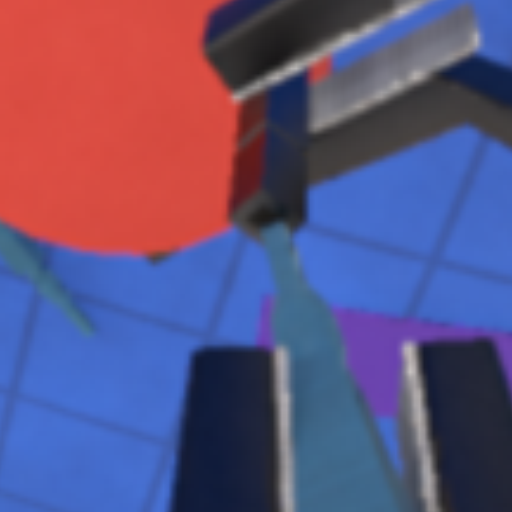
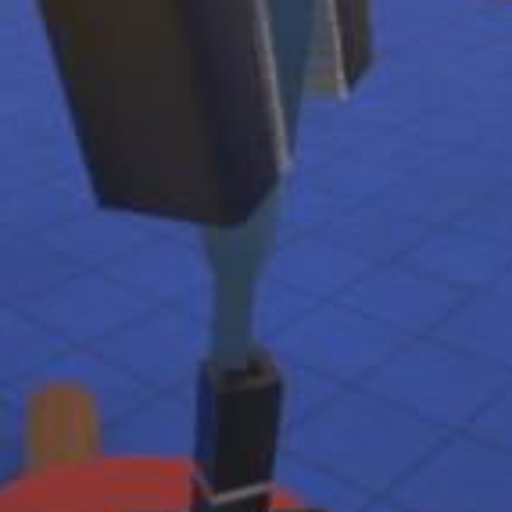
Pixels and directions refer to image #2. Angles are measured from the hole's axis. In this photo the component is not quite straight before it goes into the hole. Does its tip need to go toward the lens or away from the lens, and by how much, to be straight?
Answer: Toward the lens, 10.1°
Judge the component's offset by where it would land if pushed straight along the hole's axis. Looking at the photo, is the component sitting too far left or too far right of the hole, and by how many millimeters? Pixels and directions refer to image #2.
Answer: Too far left, 1 mm
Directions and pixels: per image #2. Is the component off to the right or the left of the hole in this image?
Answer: The left
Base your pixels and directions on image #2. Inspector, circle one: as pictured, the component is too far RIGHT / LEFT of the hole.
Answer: Left
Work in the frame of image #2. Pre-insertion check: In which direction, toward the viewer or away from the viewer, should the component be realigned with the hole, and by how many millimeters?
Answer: Away from the viewer, 1 mm
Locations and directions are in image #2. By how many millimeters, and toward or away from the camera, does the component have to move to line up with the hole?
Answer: 1 mm away from the camera.
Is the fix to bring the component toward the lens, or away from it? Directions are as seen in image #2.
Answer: Away from the lens, 1 mm.
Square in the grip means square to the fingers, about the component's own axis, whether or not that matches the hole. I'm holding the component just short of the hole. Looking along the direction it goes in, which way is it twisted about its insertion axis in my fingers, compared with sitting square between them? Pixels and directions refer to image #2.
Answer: Counterclockwise
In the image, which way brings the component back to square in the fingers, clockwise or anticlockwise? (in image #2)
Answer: clockwise
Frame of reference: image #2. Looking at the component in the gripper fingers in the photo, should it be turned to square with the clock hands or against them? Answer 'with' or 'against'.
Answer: with
